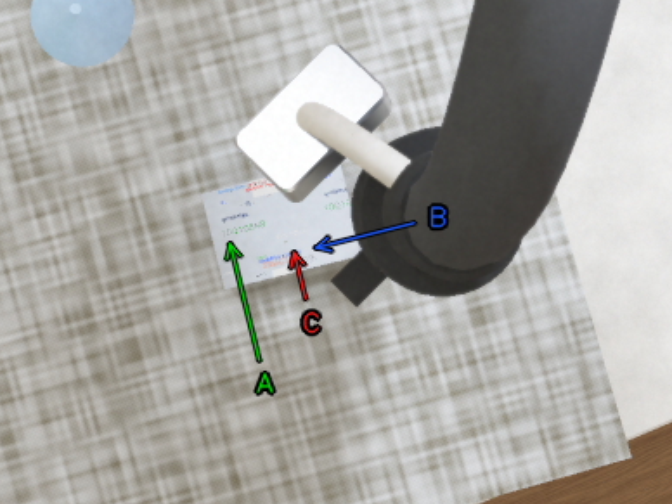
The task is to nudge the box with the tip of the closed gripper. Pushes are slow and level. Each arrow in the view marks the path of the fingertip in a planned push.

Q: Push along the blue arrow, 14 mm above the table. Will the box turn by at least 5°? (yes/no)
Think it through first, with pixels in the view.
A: The push goes from (414, 222) to (316, 247).
In the view, it goes mostly left.
The center of mass is at (283, 225).
The push's line passes below the center of mass.
Pushing left, below the center of mass, turns it clockwise.
Answer: yes
